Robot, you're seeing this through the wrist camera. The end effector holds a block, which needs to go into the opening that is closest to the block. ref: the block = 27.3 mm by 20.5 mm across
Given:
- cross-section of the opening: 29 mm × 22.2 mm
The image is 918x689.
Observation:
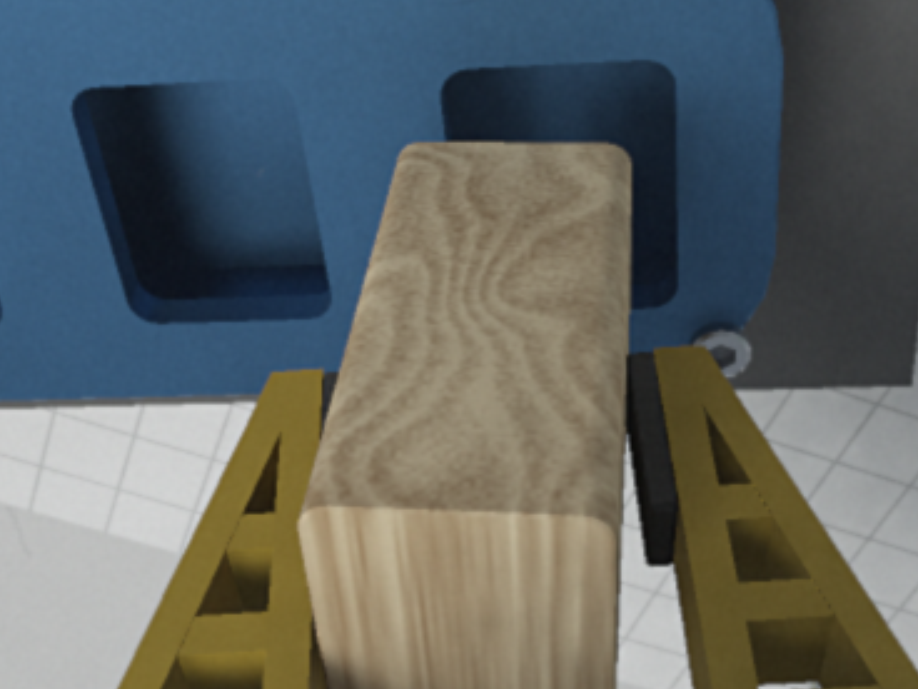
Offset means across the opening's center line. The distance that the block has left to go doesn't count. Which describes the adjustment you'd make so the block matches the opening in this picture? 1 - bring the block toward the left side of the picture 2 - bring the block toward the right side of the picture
2
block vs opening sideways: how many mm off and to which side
4.0 mm, left
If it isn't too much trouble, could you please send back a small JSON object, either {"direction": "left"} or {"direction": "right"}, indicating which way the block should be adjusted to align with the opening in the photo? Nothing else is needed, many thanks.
{"direction": "right"}
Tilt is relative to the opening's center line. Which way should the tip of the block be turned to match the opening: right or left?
Left
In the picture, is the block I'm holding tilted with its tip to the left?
No
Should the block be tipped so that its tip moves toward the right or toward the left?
Its tip should move toward the left.
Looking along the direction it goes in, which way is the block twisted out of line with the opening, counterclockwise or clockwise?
It's twisted 2° clockwise out of line.
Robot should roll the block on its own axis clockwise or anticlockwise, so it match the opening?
anticlockwise
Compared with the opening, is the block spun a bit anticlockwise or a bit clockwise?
clockwise
